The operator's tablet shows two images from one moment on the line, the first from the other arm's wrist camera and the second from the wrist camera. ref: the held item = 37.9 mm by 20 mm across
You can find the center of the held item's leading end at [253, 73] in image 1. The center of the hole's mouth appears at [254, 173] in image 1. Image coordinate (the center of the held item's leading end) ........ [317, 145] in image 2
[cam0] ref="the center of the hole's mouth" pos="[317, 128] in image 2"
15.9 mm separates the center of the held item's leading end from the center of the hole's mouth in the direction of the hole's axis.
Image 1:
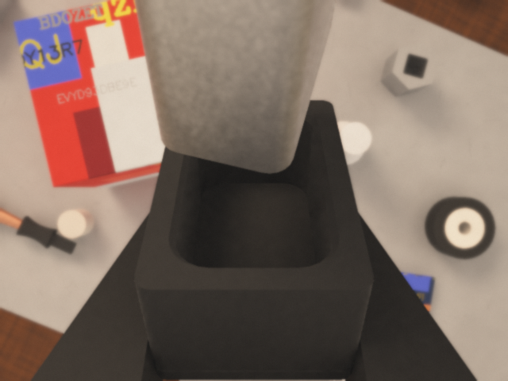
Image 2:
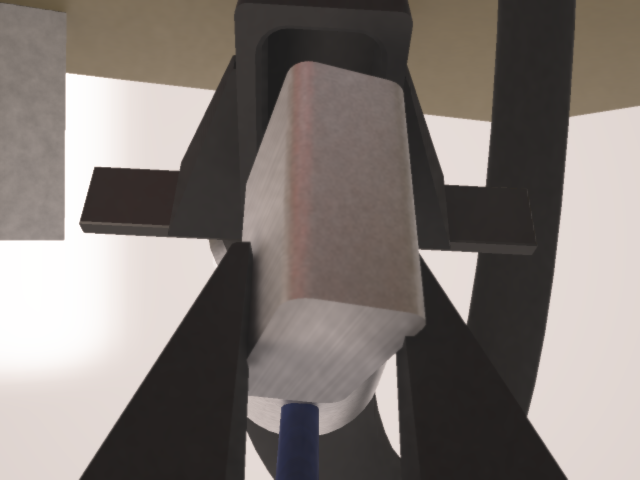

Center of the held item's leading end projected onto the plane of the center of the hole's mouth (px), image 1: [253, 153]
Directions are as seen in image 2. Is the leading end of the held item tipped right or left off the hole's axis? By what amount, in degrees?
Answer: Left, 1.2 degrees
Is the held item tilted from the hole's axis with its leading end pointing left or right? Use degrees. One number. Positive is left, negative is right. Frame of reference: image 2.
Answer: 1.2
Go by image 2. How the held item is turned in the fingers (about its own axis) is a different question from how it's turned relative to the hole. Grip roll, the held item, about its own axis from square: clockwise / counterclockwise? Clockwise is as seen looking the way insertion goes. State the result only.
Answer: Clockwise
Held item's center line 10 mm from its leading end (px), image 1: [255, 22]
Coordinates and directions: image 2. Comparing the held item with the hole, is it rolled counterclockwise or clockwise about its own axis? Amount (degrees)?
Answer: Clockwise, 15.0 degrees
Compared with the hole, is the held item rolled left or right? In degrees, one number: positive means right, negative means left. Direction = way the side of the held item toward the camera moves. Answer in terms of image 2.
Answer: 15.0
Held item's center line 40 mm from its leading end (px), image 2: [317, 349]
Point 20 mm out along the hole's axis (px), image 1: [254, 66]
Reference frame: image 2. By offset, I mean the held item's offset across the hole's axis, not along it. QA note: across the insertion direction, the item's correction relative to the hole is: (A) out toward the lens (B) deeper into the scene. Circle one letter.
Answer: B
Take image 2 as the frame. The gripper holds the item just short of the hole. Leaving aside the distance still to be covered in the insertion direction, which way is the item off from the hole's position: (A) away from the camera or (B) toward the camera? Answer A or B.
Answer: B
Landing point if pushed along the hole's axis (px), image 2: [318, 102]
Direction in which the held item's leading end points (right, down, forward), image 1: [-0.03, 0.56, 0.83]
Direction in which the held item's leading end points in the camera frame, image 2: [0.00, -0.84, 0.54]
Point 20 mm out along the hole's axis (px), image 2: [315, 185]
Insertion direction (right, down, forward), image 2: [0.01, -0.66, 0.75]
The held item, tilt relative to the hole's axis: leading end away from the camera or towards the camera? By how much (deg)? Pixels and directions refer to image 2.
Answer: Towards, 16.0 degrees
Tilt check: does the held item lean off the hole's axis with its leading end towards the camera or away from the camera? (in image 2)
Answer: Towards
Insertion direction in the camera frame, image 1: [0.00, 0.77, 0.64]
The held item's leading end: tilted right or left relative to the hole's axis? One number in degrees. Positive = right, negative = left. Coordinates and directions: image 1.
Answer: -1.6
